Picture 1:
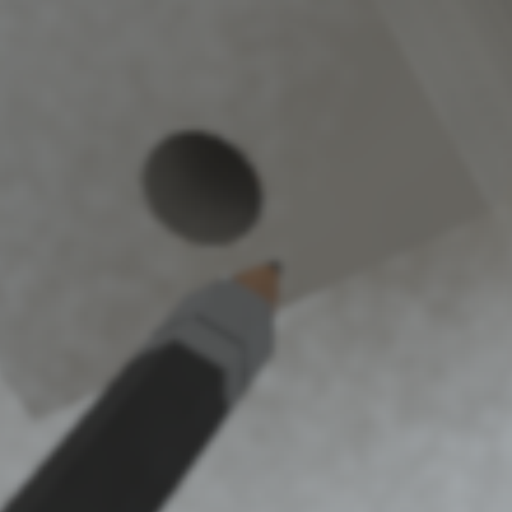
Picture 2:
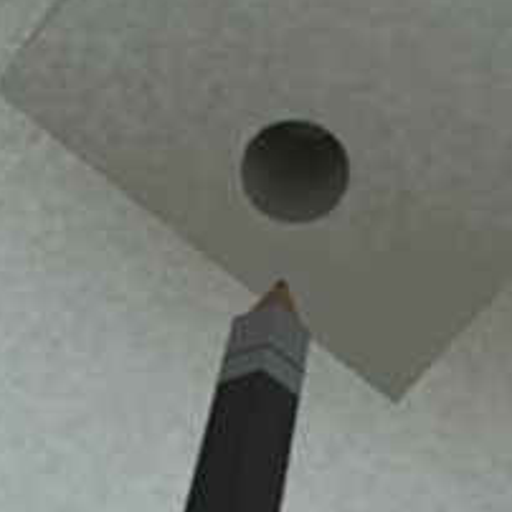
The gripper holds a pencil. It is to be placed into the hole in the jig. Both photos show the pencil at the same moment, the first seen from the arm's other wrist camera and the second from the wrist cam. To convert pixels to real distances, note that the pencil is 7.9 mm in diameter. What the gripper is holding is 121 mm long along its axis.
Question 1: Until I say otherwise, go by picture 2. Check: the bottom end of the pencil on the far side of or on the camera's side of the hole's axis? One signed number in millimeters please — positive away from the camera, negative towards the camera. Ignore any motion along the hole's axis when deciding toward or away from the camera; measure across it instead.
9
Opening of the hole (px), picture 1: (201, 190)
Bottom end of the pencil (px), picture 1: (276, 264)
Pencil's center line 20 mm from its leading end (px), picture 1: (211, 348)
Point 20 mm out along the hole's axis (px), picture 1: (129, 265)
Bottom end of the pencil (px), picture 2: (281, 283)
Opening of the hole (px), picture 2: (294, 173)
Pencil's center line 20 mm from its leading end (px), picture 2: (263, 371)
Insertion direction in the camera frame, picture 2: [0.00, -0.26, 0.96]
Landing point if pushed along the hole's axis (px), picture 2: (286, 259)
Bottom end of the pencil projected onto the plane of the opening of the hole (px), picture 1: (294, 241)
